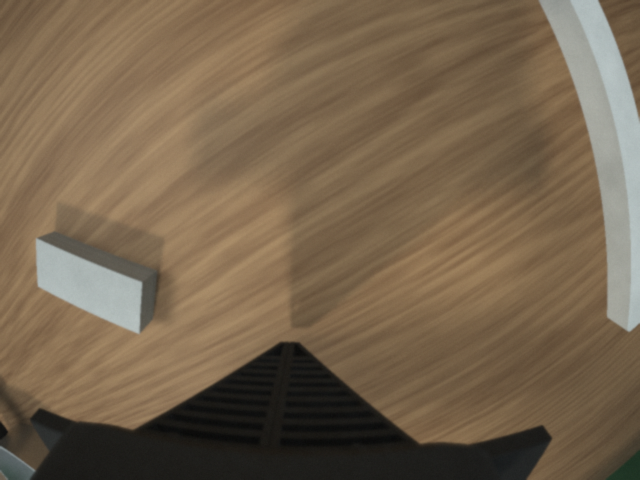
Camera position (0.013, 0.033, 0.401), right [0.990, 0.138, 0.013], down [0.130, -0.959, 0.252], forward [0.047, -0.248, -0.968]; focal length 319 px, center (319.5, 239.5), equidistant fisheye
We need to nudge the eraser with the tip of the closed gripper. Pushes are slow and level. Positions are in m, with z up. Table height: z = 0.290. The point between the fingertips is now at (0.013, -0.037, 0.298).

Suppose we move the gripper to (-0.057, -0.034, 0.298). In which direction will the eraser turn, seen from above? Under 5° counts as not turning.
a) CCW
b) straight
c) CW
c
